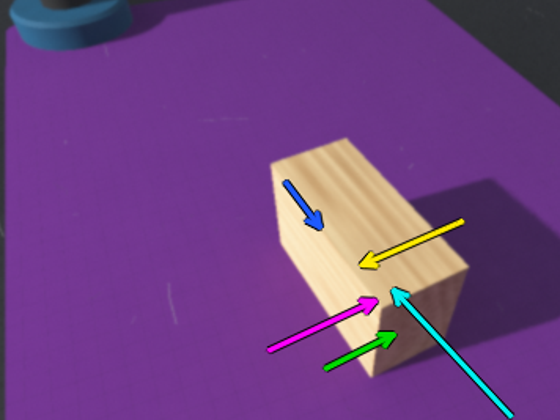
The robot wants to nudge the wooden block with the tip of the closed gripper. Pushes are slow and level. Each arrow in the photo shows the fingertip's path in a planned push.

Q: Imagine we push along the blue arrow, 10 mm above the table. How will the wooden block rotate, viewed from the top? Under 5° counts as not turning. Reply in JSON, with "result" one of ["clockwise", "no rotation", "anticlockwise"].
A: {"result": "no rotation"}
